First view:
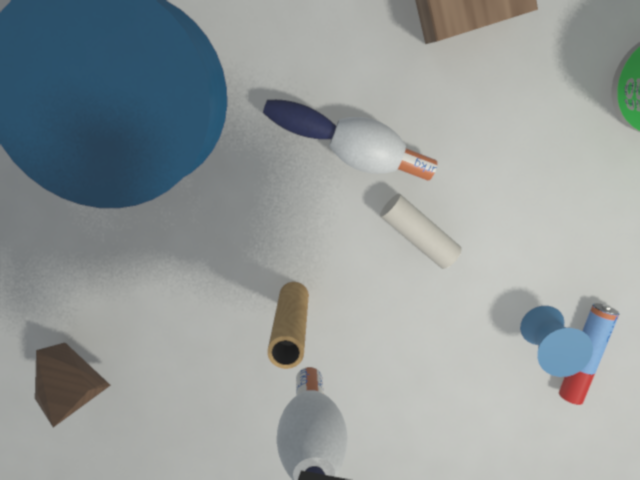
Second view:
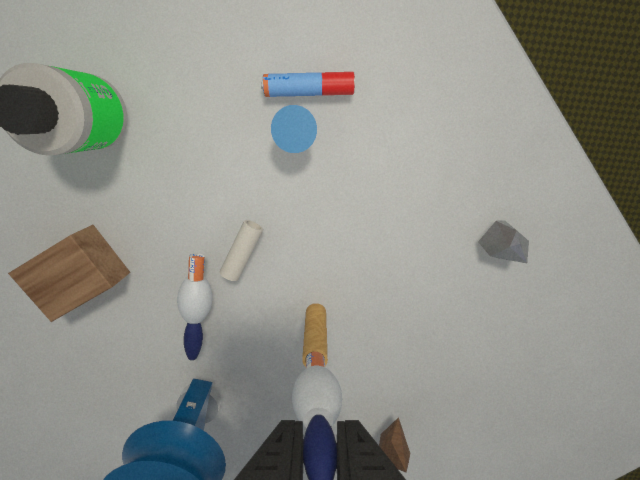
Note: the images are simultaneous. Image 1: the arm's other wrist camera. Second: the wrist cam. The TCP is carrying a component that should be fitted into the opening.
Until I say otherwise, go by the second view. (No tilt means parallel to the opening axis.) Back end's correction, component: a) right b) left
b
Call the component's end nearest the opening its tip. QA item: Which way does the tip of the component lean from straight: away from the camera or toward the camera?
The tip leans 4° away from the camera.
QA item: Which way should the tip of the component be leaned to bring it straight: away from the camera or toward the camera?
The tip should be leaned 4° toward the camera.
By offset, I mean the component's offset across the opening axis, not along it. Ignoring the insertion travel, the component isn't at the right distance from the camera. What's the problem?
It's too close to the camera.
